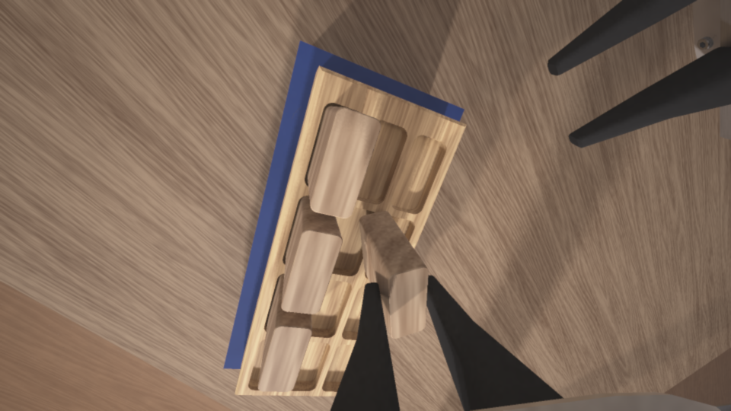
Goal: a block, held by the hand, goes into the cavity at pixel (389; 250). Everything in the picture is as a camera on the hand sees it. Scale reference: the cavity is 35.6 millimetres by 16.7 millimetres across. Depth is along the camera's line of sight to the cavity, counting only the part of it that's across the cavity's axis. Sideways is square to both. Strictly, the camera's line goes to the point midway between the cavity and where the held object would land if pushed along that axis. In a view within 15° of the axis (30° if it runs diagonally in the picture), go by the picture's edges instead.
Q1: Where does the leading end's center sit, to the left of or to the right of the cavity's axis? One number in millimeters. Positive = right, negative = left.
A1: -3.6
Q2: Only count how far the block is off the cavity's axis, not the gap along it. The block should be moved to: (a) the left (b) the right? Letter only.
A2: b
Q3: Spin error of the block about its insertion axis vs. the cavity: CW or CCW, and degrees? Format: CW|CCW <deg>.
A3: CCW 25.6
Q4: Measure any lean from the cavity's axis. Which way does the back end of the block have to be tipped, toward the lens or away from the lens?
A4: Toward the lens
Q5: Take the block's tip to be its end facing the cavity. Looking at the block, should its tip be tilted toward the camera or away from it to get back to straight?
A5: away
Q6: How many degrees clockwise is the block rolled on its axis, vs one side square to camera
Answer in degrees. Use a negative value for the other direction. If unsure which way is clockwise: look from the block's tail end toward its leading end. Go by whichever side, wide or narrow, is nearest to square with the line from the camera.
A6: +18.2
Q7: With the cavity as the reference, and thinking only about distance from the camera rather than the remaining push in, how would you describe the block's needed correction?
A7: Further from the camera
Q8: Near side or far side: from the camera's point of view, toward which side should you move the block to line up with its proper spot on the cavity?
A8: Far side
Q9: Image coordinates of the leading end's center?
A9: (376, 242)
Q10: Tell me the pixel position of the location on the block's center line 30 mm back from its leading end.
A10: (400, 290)
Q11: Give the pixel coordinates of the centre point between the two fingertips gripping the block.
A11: (399, 286)
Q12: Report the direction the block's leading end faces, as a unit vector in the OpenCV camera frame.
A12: [-0.27, -0.47, 0.84]
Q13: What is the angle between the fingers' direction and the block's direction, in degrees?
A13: 15.7 degrees
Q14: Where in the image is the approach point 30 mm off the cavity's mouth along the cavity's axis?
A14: (412, 288)
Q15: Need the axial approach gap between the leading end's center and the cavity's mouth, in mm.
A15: 4.5 mm
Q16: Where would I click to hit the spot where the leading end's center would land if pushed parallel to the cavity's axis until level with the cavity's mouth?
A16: (373, 238)
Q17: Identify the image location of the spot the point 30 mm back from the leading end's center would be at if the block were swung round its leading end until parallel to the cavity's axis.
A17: (397, 281)
